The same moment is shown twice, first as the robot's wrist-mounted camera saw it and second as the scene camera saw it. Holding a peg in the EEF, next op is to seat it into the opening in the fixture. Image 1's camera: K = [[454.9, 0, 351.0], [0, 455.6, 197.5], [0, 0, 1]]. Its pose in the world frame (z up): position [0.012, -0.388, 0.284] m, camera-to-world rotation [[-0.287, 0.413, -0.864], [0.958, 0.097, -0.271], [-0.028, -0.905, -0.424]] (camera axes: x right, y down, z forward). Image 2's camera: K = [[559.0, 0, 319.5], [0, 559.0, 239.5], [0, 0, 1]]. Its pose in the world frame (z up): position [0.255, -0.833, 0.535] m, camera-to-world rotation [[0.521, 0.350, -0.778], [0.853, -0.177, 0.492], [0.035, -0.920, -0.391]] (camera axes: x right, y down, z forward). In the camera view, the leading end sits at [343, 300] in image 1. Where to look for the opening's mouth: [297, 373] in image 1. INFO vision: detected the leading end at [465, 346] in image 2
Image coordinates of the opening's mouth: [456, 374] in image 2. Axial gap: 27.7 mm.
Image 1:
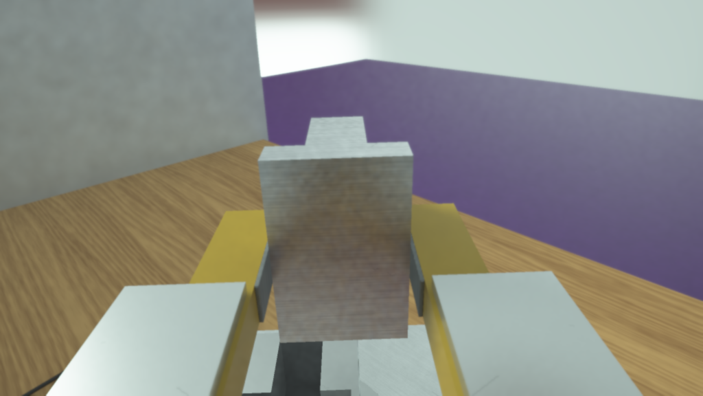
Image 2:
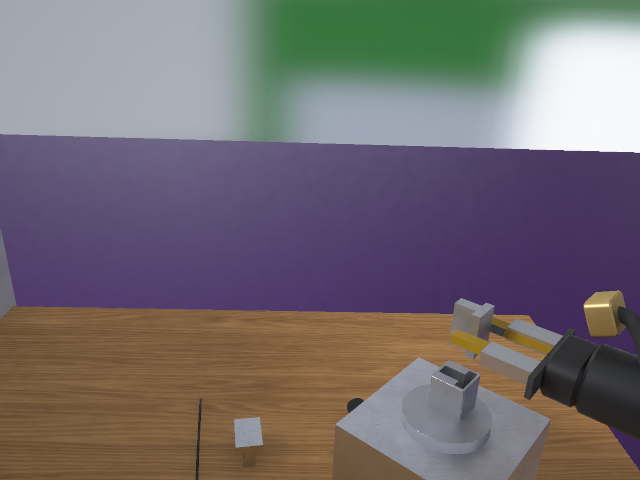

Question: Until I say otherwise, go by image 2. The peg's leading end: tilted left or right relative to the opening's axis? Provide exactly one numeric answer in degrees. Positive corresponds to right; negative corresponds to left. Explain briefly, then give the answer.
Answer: Leading end at [465, 346]
50 mm back along its center line: [472, 306]
If it were straight, that would be at [472, 306]
The difference has a component of 0.0 px left
At about 1.0 px/mm, that's 0.0 / 1.0 = 0.0 mm
Its back end leans asin(0.0 / 50) = 0° that way
Answer: 0

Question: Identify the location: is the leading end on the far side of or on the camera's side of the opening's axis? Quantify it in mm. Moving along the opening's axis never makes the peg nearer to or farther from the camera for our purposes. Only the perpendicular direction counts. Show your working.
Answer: Image 2: leading end at [465, 346], opening at [456, 374]
Image 1: leading end at [343, 300], opening at [297, 373]
Let g be the gap along the axis, d the offset away from image 2's camera, and s the offset to the right in image 2
s ≈ 5.5 mm
In image 2 it looks 31.1 mm out along the axis: 0.82 g + 0.57 d = 31.1
In image 1 it looks 15.6 mm across the axis (right is positive): 0.97 d + 0.23 s = 15.6
Solving: g = 27.7 mm, d = 14.8 mm
Answer: Far side, 14.8 mm
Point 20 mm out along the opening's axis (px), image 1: [292, 324]
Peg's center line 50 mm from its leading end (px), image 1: [336, 136]
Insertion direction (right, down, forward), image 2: [-0.03, 0.92, 0.39]
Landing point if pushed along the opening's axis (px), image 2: [462, 368]
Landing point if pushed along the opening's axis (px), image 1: [346, 370]

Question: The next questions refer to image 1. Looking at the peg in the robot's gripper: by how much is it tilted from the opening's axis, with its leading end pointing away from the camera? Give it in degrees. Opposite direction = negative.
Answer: 0
